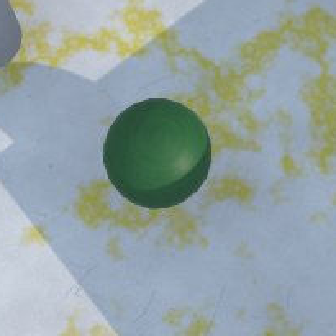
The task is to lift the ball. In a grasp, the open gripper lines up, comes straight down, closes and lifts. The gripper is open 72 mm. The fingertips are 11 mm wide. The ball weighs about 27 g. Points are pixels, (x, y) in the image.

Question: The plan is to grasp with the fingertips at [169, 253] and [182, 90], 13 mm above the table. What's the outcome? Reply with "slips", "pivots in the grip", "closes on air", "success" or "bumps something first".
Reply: success
